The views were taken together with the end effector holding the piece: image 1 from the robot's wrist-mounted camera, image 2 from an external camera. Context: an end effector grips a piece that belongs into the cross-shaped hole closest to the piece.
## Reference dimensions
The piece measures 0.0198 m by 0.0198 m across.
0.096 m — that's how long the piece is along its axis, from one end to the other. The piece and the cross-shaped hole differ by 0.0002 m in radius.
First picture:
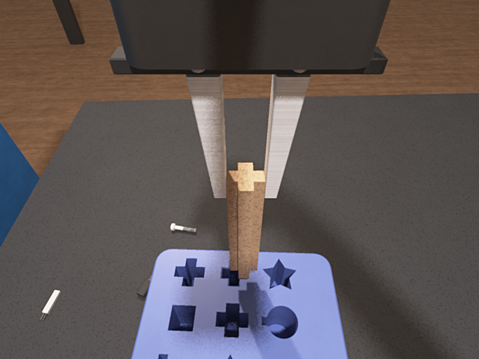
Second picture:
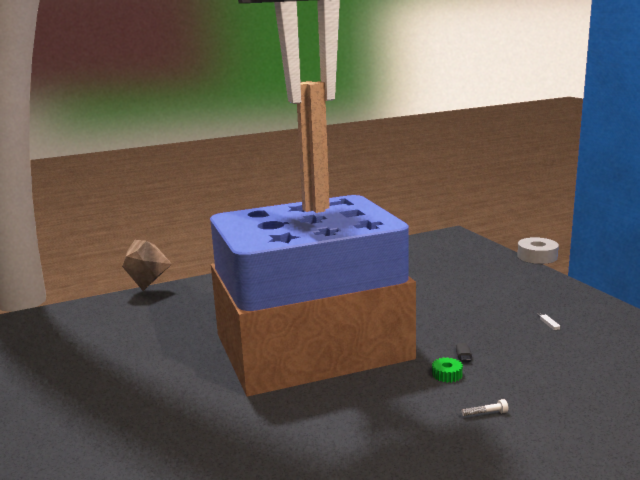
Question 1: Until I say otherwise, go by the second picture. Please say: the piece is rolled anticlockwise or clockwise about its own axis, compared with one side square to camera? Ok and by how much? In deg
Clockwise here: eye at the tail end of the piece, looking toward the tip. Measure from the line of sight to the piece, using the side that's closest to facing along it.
anticlockwise, 20°
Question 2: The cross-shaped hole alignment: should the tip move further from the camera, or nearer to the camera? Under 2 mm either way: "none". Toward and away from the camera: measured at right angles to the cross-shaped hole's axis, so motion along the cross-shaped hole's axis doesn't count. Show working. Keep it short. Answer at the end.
The second picture: tip at [316, 209], cross-shaped hole at [326, 231]
The first picture: tip at [243, 265], cross-shaped hole at [234, 273]
Let g be the gap along the axis, d the offset away from the second picture's camera, and s the offset to the right in the second picture
s ≈ -7.6 mm
In the second picture it looks 17.7 mm out along the axis: 0.95 g + 0.32 d = 17.7
In the first picture it looks 5.3 mm out along the axis: 0.43 g - 0.83 d + 0.35 s = 5.3
Solving: g = 18.6 mm, d = 0.1 mm
So: none
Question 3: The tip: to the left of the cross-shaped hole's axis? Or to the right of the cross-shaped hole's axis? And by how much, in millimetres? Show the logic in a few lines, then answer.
Tip at [316, 209], cross-shaped hole at [326, 231]
Gap along the axis ≈ 18.6 mm
Pushed straight in, it lands at [317, 231]
Its miss has a component of 9.7 px to the left
Scale that way ≈ 1.27 px/mm
Offset = 9.7 / 1.27 = 7.6 mm
So: left, 7.6 mm
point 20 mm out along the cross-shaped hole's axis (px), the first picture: [234, 261]
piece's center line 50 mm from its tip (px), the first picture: [244, 227]
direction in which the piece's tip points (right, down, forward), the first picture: [0.00, 0.68, 0.73]
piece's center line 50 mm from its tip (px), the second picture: [313, 145]
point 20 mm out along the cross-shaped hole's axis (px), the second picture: [325, 206]
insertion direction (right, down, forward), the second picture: [0.04, 0.94, 0.33]
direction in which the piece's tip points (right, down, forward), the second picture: [0.04, 0.94, 0.33]
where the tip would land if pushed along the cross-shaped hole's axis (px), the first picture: [243, 276]
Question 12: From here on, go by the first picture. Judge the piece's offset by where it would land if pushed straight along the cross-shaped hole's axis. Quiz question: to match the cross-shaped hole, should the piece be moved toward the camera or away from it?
Away from it
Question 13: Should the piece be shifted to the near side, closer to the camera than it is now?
No
